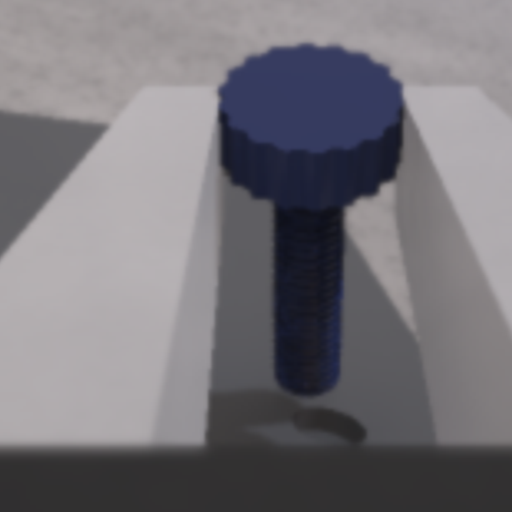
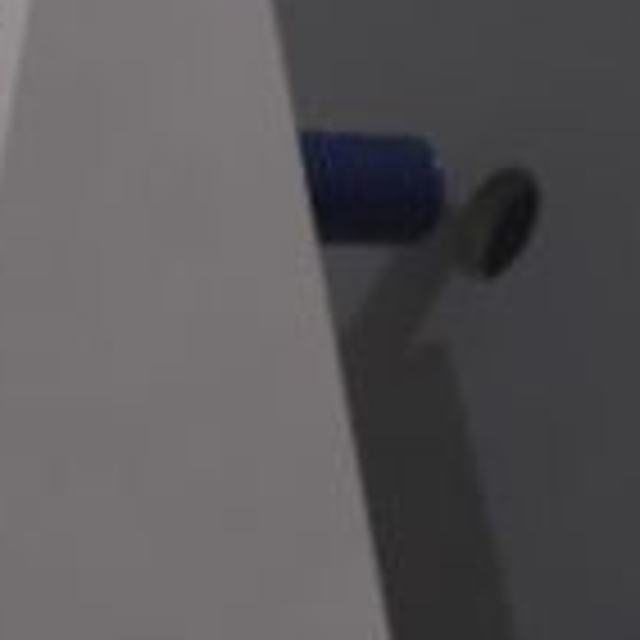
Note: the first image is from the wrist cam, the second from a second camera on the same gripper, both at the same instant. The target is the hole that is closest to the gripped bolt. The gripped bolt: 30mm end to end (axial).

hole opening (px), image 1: (329, 426)
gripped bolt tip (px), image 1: (306, 374)
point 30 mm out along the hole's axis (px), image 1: (407, 94)
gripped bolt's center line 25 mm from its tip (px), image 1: (310, 143)
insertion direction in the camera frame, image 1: [-0.20, 0.94, 0.28]
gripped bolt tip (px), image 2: (413, 191)
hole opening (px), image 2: (495, 223)
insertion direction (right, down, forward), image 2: [0.75, 0.48, 0.46]
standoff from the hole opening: 3.1 mm
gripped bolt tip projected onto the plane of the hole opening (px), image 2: (456, 214)
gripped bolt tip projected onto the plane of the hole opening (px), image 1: (299, 406)
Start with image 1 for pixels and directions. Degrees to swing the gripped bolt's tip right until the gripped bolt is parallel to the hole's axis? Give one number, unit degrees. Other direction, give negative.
-8
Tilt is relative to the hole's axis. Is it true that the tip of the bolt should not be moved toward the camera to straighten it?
No
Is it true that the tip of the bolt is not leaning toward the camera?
Yes
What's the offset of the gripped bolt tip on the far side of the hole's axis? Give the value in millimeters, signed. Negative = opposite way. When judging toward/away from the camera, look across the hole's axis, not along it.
2.3
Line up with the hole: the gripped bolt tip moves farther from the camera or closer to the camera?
closer
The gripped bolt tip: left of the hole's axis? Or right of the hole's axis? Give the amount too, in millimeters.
left, 2.9 mm
